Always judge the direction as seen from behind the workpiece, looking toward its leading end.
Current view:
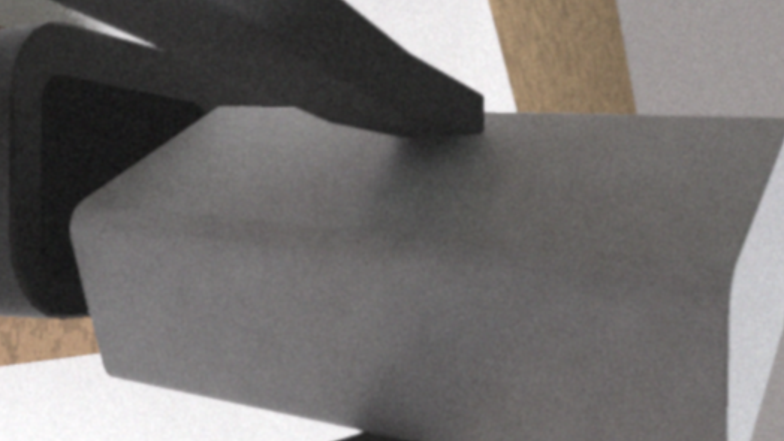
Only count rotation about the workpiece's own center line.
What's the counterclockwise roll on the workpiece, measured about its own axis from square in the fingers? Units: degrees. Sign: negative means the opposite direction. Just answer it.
+27
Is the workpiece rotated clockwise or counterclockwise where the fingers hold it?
Counterclockwise
